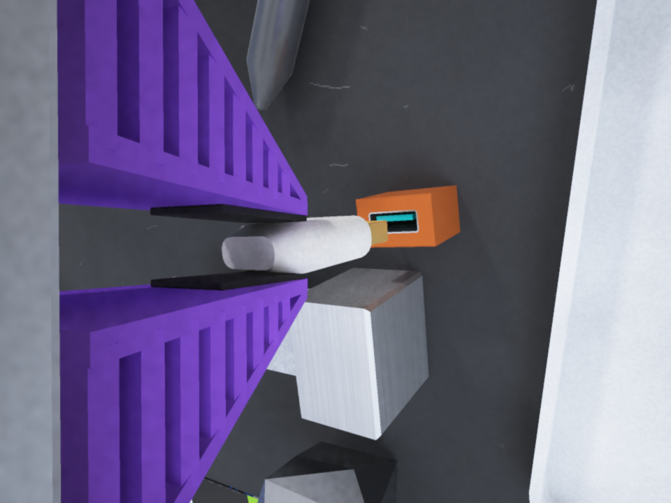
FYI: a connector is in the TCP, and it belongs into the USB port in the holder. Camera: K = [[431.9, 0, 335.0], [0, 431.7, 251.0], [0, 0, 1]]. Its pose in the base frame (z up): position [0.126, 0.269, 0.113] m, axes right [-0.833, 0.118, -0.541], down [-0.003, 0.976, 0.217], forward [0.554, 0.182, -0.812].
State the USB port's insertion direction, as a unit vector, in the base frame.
[0.00, 0.00, -1.00]
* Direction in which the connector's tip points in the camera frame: [0.55, -0.13, 0.82]
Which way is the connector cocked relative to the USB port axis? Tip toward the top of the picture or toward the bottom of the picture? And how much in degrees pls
Down, 5 deg
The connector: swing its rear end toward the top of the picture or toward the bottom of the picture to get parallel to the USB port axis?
Down
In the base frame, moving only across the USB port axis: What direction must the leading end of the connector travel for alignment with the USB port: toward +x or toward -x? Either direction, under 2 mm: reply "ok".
ok
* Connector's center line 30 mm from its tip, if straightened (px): [274, 264]
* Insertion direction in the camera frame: [0.54, -0.22, 0.81]
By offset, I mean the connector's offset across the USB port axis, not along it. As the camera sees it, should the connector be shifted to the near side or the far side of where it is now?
the near side
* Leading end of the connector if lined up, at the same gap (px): [369, 231]
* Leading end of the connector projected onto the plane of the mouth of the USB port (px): [387, 222]
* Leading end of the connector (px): [363, 231]
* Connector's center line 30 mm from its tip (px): [272, 248]
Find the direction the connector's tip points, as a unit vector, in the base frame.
[0.00, 0.09, -1.00]
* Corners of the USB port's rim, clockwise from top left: [369, 214], [415, 210], [417, 231], [371, 232]
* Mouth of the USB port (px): [393, 222]
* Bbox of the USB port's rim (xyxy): [369, 210, 417, 232]
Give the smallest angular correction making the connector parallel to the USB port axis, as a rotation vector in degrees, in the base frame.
[-5, 0, 0]
